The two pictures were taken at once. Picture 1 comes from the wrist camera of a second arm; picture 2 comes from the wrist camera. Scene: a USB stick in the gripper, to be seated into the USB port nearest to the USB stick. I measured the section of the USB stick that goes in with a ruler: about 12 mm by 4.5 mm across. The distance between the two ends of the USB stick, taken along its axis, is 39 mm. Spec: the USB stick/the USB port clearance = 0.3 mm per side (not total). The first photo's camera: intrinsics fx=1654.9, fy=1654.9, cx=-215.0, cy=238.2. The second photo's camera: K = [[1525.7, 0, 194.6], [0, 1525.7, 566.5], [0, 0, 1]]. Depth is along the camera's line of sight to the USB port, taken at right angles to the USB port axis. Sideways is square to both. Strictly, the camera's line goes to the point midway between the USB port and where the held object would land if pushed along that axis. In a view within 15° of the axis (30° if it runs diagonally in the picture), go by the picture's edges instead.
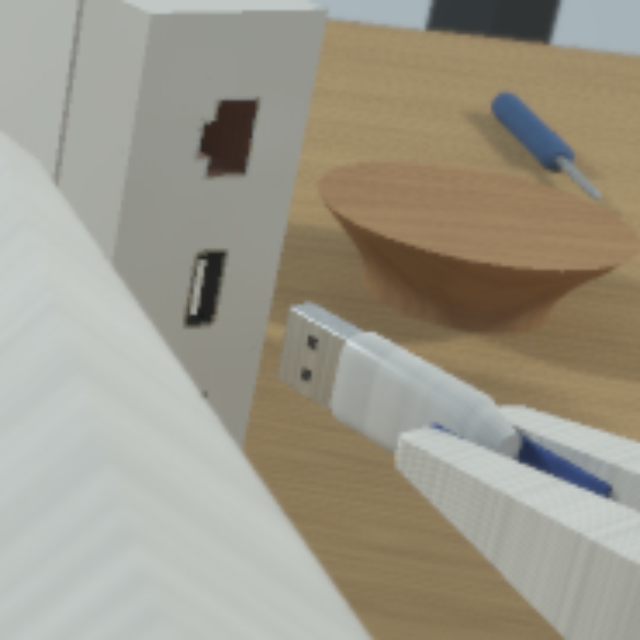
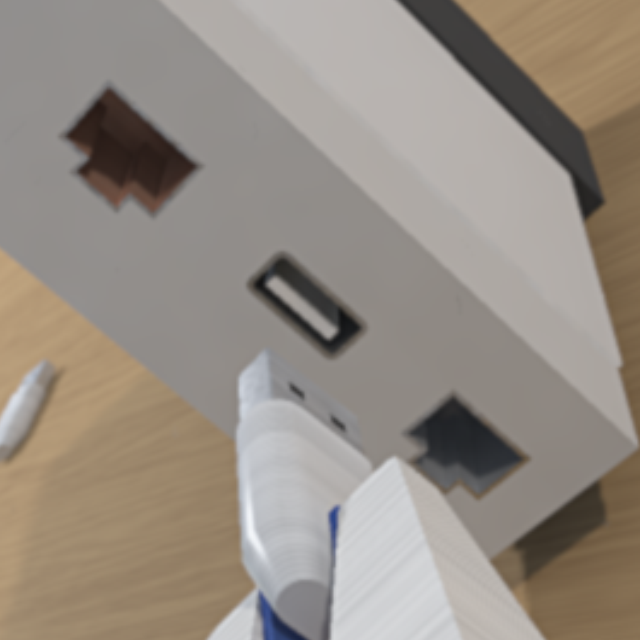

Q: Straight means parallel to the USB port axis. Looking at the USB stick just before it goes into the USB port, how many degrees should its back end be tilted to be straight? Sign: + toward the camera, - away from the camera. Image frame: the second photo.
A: -4.5°

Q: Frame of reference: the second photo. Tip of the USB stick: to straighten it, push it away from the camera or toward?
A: Toward

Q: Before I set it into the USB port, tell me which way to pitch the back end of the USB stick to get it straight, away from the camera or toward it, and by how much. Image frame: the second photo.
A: Away from the camera by 4.5°

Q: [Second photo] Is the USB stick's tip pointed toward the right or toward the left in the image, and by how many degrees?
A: Toward the left, 5.0°

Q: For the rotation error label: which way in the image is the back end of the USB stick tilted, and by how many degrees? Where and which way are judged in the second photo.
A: Right, 5.0°

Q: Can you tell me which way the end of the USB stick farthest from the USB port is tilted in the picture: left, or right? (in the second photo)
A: Right

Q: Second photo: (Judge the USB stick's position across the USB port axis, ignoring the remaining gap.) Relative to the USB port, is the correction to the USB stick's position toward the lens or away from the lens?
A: Away from the lens

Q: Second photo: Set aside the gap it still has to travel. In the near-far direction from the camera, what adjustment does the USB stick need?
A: Move it farther from the camera.
